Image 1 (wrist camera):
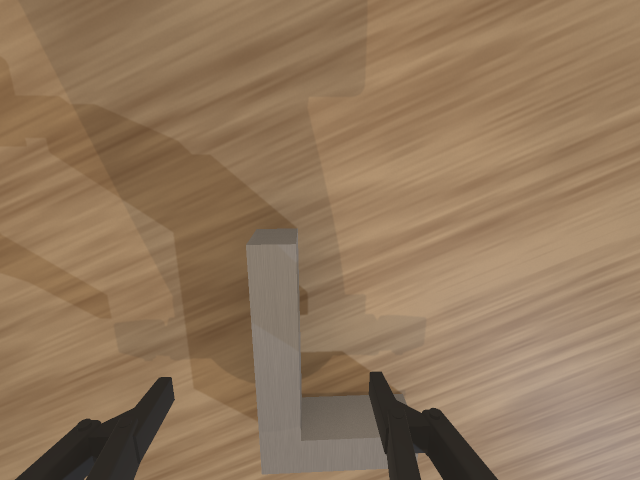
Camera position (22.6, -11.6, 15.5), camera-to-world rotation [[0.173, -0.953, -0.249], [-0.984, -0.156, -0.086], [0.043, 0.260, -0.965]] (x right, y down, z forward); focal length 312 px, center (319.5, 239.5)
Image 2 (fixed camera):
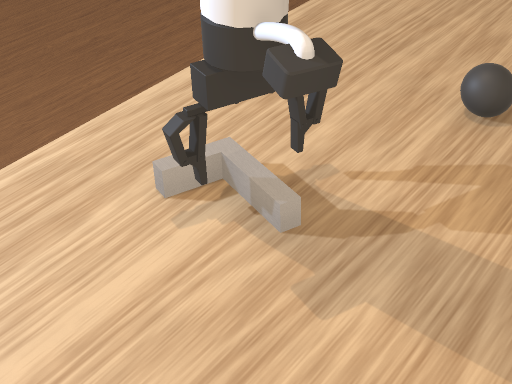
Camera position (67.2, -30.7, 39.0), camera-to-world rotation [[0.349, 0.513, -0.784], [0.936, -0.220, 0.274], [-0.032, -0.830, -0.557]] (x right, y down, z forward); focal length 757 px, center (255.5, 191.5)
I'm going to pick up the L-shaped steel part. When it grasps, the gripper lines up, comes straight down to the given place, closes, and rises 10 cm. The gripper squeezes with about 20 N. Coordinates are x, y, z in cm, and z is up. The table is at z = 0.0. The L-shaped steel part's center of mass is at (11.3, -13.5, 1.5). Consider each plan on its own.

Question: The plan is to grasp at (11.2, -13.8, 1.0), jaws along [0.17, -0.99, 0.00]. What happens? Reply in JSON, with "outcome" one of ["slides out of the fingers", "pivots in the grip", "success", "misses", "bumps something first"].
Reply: {"outcome": "success"}

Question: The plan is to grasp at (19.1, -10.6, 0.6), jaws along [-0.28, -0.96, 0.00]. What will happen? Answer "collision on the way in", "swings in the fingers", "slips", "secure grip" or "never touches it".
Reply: slips

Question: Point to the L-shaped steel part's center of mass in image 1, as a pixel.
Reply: (306, 379)
